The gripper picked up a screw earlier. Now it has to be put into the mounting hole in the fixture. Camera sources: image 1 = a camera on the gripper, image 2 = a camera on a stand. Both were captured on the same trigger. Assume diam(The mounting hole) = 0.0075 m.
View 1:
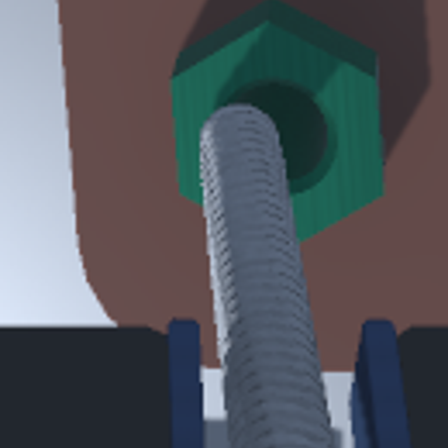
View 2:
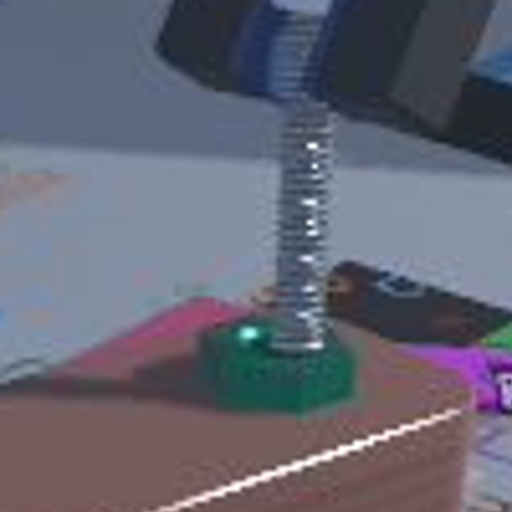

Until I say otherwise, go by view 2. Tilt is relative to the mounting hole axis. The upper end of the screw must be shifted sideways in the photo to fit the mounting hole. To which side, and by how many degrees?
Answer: Right, 3°
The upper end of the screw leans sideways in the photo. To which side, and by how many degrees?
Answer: Left, 3°
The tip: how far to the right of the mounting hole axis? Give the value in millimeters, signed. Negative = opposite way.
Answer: 2.0
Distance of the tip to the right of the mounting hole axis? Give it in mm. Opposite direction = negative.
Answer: 2.0
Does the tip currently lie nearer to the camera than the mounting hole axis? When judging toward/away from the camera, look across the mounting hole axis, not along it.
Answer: Yes
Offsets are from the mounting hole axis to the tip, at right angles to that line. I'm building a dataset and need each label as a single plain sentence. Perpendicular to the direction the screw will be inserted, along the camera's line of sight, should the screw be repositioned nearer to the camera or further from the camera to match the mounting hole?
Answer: It should be repositioned further from the camera.
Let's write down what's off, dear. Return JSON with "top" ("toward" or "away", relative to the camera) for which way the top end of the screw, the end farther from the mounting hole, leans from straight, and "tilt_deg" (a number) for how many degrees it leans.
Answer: {"top": "away", "tilt_deg": 10}
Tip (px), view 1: [238, 139]
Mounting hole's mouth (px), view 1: [276, 137]
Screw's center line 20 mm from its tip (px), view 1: [263, 319]
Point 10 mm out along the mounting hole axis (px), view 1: [266, 205]
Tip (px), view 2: [296, 345]
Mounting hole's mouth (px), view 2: [277, 343]
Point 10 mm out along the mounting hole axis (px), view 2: [287, 256]
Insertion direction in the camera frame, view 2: [-0.13, 0.91, 0.39]
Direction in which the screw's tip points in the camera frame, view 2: [-0.07, 0.97, 0.23]
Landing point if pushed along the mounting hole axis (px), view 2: [295, 351]
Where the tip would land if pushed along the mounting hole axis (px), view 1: [239, 135]
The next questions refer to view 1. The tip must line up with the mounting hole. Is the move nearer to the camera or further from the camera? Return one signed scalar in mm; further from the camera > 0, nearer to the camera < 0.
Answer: -0.5
